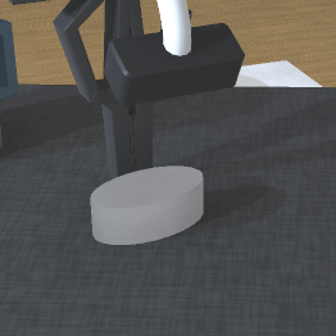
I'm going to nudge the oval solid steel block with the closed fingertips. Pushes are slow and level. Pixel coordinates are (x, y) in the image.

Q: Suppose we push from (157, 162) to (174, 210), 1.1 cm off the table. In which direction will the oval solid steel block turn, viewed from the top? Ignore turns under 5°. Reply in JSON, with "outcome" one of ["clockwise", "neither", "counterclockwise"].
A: {"outcome": "clockwise"}
